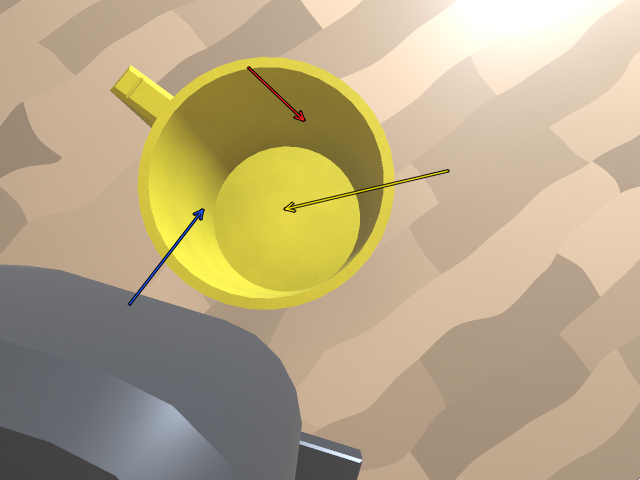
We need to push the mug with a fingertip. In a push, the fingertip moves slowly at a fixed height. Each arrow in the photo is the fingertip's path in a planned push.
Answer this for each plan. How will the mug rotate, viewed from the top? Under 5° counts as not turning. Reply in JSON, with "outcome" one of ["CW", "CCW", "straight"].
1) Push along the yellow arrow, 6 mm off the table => {"outcome": "straight"}
